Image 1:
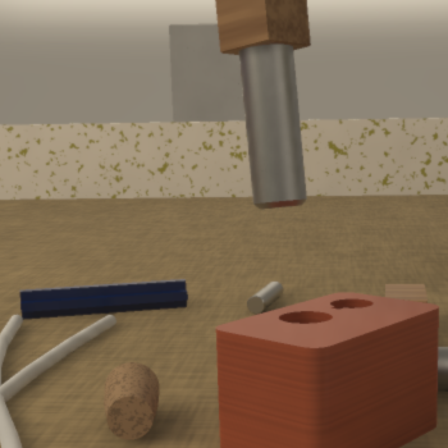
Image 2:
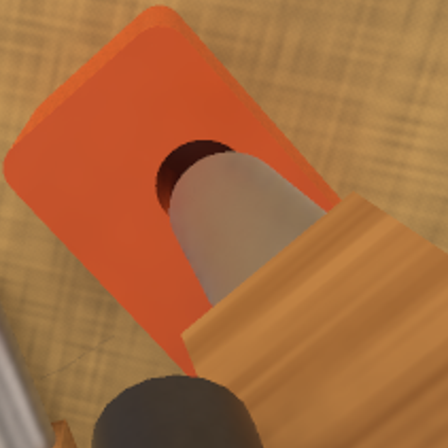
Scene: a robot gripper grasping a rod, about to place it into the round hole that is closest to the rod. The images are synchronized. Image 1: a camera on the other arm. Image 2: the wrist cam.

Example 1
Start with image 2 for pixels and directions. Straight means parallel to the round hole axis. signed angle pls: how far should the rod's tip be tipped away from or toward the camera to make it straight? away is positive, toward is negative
-2°
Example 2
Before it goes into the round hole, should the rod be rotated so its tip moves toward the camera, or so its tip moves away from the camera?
It should be rotated so its tip moves toward the camera.
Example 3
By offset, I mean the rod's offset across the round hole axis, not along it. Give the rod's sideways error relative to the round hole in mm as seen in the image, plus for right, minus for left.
+3.2 mm
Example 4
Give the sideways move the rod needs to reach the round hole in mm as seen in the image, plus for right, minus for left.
-3.2 mm
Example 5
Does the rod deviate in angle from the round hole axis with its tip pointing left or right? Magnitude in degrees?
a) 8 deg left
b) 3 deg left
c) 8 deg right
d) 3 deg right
a
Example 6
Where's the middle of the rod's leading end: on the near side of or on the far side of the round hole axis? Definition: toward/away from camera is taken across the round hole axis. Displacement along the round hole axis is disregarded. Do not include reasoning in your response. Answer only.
Near side
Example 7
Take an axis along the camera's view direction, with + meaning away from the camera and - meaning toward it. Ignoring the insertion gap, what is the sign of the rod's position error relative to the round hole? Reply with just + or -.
-
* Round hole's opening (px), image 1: (305, 317)
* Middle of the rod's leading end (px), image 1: (280, 207)
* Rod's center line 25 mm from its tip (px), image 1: (273, 134)
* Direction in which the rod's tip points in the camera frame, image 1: [0.09, 0.99, 0.10]
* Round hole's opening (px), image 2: (202, 185)
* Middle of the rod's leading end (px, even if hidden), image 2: (225, 206)
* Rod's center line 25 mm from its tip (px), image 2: (263, 253)
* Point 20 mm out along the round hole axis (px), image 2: (208, 215)
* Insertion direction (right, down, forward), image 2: [0.14, -0.29, 0.95]
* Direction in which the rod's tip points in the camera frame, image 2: [0.02, -0.23, 0.97]
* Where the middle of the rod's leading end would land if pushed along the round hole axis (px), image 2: (210, 147)
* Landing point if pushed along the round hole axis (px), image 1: (282, 317)
